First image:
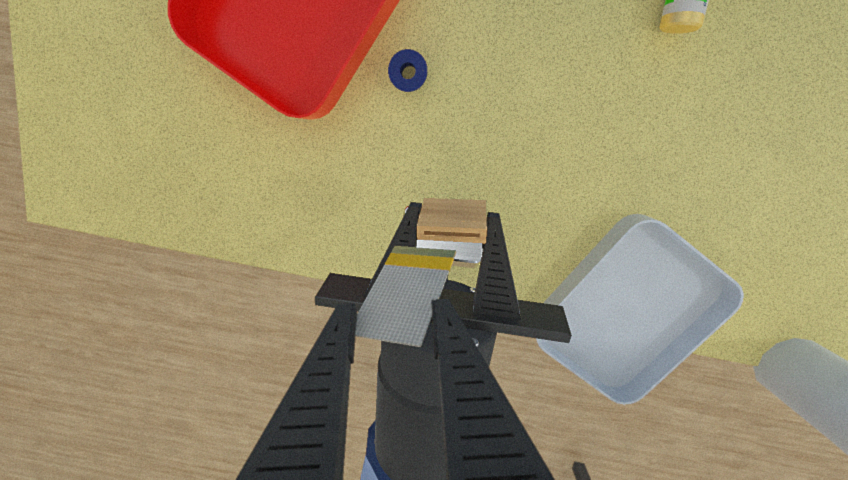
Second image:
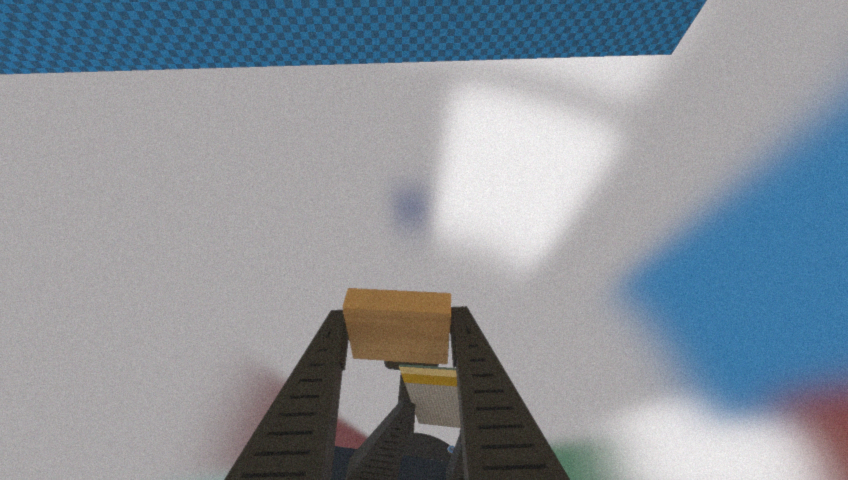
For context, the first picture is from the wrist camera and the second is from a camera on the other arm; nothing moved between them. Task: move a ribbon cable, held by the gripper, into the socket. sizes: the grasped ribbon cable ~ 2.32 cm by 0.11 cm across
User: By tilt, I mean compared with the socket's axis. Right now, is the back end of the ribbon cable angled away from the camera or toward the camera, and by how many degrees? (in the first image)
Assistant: Away from the camera, 6 degrees
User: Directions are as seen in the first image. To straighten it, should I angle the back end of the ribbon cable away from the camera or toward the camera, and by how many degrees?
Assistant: Toward the camera, 6 degrees
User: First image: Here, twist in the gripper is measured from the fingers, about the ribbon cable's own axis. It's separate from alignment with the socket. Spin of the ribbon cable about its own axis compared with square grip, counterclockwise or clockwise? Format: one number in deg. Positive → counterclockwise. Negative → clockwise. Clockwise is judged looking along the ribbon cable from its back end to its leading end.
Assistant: 10
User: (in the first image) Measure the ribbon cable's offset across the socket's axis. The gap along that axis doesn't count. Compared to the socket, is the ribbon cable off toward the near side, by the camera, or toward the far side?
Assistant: Toward the near side, 10.7 mm.
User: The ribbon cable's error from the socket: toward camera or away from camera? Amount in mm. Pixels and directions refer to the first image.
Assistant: Toward camera, 10.7 mm.
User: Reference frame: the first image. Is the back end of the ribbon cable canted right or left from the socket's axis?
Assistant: Left
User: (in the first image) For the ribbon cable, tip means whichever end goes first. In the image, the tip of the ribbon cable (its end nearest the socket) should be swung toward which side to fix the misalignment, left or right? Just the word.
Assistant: left
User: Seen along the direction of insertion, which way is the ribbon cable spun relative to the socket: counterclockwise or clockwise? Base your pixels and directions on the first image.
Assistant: It's spun counterclockwise.
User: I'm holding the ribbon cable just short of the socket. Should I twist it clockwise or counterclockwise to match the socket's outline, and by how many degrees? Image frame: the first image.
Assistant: Clockwise, 8 degrees.
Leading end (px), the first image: (424, 249)
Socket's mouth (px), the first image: (451, 234)
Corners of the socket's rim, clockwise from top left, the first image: (423, 231), (479, 234), (479, 237), (423, 235)
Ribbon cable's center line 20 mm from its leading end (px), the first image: (406, 289)
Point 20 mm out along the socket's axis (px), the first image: (447, 264)
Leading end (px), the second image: (428, 367)
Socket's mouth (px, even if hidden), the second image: (401, 351)
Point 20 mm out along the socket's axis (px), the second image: (403, 385)
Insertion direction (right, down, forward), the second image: [0.00, -0.77, -0.64]
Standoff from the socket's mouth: 26.7 mm
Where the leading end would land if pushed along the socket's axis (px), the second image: (428, 322)
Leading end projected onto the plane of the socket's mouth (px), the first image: (432, 210)
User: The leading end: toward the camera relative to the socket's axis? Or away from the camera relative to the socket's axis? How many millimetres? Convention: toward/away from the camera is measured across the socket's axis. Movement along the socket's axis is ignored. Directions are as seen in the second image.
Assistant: 10.9 mm away
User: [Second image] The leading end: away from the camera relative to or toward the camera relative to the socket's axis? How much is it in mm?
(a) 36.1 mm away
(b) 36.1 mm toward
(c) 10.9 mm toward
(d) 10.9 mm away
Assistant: d
